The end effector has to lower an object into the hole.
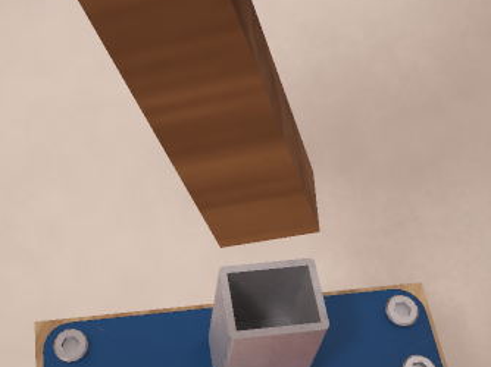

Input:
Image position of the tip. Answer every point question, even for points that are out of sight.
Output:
(269,212)
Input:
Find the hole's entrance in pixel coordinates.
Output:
(273,297)
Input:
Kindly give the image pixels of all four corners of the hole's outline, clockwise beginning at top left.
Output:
(226,273), (308,265), (321,322), (236,331)
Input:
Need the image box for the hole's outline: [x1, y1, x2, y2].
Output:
[226, 265, 321, 331]
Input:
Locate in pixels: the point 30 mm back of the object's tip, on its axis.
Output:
(202,68)
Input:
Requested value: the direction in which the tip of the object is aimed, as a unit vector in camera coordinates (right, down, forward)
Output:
[0.32, 0.58, 0.75]
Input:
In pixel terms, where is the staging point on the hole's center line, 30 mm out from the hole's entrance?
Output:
(300,206)
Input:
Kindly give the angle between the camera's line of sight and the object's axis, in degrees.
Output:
34 degrees
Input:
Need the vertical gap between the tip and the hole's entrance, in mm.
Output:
30.0 mm
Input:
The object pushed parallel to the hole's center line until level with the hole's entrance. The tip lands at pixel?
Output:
(247,302)
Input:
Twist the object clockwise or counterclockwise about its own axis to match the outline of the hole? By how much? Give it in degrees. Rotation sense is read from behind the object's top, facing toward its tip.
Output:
counterclockwise, 7 degrees
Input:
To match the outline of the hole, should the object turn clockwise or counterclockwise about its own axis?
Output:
counterclockwise
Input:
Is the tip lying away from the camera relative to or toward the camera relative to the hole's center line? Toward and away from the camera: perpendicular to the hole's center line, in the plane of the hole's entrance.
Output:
toward
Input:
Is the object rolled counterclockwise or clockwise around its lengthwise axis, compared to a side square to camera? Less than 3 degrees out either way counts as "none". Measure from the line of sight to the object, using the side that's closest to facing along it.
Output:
clockwise
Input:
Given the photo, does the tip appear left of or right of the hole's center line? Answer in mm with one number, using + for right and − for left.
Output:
-3.8
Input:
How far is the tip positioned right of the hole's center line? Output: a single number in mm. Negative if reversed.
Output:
-3.8
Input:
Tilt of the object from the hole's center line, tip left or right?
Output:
right
